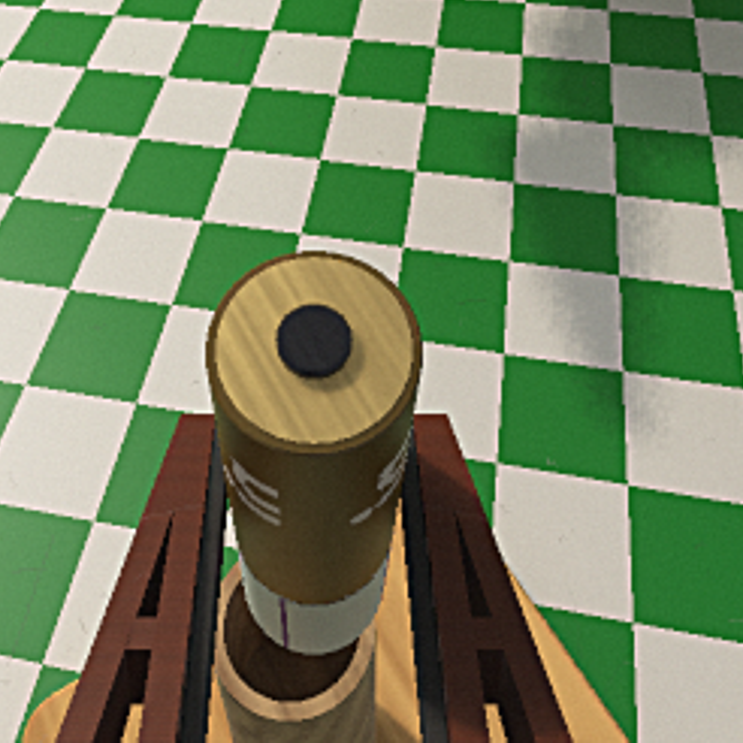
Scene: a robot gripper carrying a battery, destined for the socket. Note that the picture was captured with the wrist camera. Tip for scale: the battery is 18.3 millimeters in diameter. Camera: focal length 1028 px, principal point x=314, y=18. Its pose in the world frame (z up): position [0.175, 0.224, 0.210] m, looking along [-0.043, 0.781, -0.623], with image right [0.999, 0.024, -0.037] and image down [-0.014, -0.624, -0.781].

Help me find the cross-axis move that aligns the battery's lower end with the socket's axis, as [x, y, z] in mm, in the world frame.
[-3.8, 0.5, 0.0]

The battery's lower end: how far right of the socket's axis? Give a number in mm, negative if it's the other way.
+3.7

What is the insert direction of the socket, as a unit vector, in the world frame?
[0.00, 0.00, -1.00]

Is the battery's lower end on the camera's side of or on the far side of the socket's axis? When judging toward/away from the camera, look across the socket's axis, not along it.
camera's side

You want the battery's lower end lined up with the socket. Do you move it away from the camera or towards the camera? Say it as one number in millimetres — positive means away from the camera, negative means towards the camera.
+1.1

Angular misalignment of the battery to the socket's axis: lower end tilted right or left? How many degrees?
1 degree left

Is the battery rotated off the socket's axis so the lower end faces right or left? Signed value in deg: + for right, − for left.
-1

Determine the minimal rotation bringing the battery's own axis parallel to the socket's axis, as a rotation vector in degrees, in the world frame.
[-8, -2, 0]

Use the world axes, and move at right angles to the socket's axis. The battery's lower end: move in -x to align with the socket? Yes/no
yes

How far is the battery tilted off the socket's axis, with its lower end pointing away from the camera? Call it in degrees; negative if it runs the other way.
+8
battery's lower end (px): x=314, y=573
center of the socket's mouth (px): x=291, y=623
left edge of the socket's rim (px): x=223, y=633
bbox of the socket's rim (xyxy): [223, 553, 360, 701]
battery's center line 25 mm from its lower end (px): x=314, y=507
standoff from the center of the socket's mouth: 17.2 mm
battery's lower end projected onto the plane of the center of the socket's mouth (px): x=318, y=628
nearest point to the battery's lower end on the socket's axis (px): x=284, y=569
